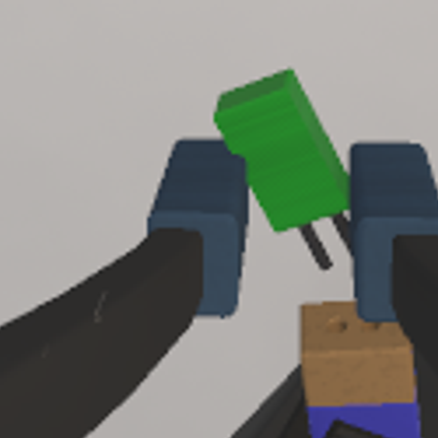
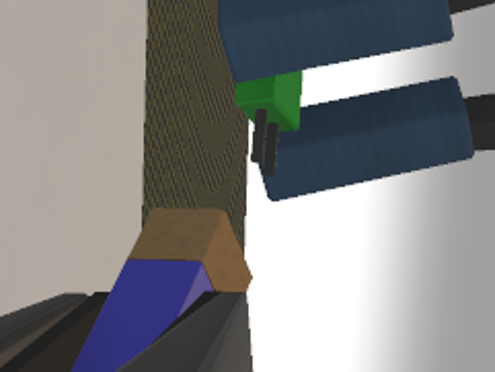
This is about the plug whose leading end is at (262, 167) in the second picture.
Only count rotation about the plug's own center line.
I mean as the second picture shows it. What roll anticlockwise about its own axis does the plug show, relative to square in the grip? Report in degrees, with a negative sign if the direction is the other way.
5
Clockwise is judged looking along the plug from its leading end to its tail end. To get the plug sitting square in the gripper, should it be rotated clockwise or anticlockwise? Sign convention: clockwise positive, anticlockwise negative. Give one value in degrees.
5
